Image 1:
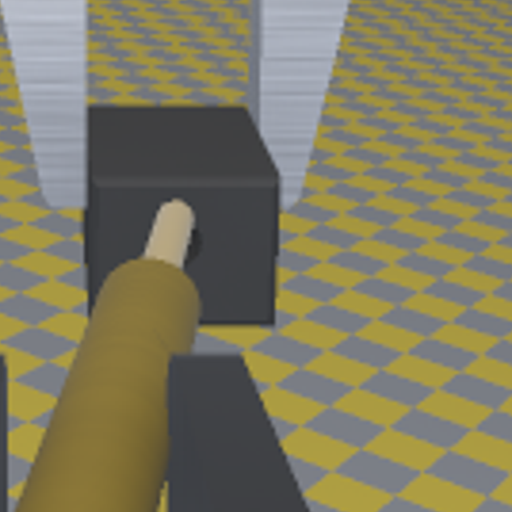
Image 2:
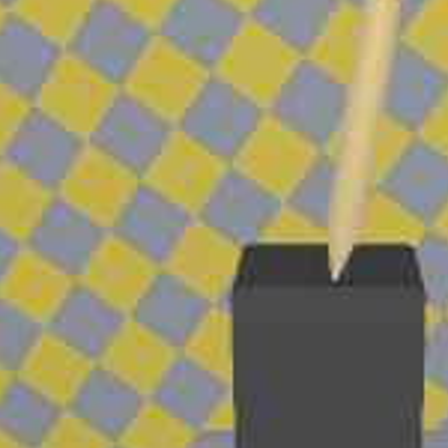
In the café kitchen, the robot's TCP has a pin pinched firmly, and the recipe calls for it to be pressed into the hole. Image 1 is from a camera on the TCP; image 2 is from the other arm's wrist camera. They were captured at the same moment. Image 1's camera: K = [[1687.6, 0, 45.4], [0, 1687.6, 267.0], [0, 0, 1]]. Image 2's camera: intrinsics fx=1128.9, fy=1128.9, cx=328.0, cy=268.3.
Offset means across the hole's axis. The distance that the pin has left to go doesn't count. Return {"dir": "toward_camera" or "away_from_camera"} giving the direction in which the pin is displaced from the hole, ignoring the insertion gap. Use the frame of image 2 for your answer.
{"dir": "toward_camera"}
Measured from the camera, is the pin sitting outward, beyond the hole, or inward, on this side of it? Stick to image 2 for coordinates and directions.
Inward
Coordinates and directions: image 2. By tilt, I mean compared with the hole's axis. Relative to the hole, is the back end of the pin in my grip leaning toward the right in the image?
Yes
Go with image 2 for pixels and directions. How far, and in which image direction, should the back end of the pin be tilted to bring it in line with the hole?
9° to the left
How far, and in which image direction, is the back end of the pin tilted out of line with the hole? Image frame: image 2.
9° to the right
